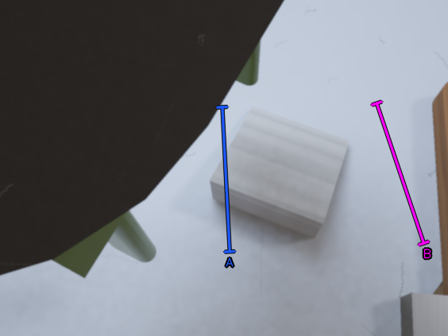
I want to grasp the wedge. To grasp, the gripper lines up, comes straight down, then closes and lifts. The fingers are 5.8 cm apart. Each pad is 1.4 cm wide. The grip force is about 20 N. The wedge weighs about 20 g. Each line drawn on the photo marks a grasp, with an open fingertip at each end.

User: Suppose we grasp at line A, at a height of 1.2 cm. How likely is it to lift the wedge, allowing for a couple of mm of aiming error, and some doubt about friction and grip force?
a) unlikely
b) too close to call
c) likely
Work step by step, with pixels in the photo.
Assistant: Open fingertips: [222, 107] and [229, 251]
Way in: clear.
The fingers overlap it by 0.9 cm from their tips.
They meet a corner or a slope.
That's too steep for friction to hold.
Answer: a
